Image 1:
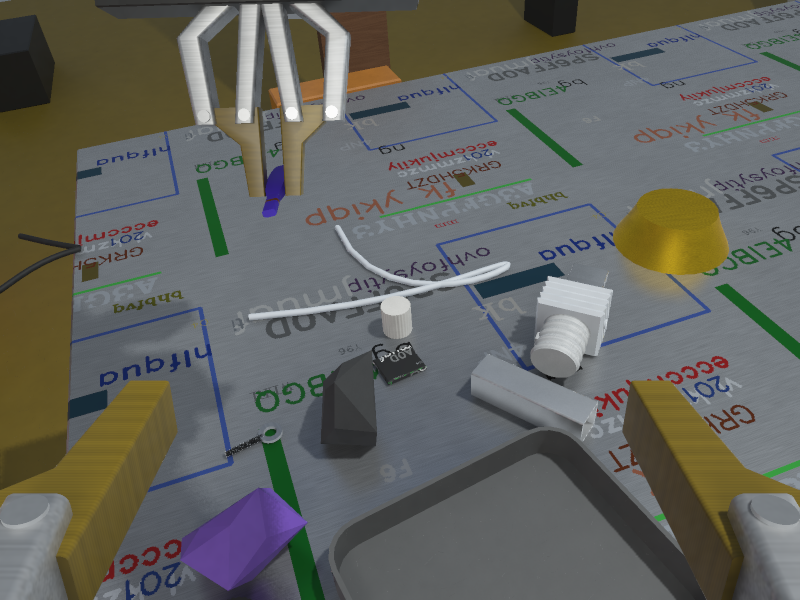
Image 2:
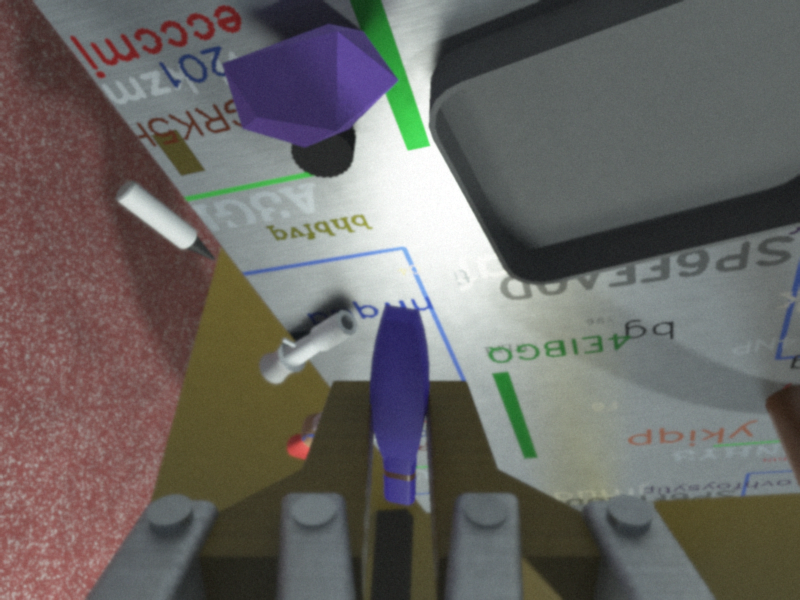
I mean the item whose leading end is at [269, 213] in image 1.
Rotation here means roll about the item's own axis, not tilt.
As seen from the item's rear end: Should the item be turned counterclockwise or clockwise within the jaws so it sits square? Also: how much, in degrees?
Counterclockwise, 11.8°
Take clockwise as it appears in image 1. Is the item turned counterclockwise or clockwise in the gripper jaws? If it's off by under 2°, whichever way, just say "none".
Counterclockwise
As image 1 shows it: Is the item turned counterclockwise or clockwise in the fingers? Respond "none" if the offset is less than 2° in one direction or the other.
Counterclockwise
